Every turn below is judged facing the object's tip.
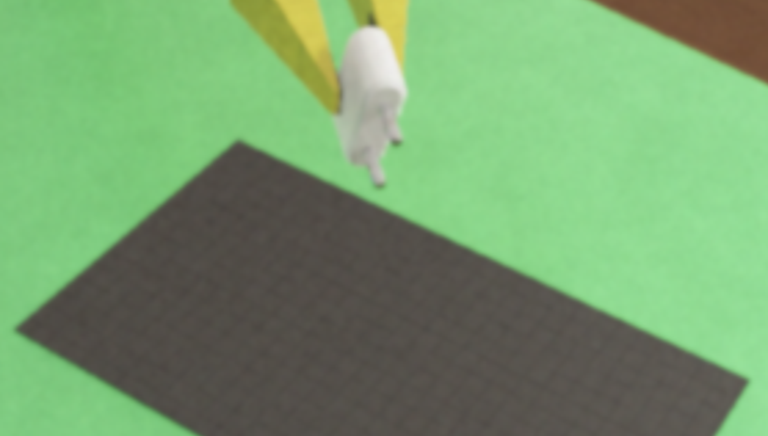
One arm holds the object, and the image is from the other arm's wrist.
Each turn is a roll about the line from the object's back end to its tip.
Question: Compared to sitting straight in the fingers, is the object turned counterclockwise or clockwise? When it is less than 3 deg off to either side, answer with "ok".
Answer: Clockwise
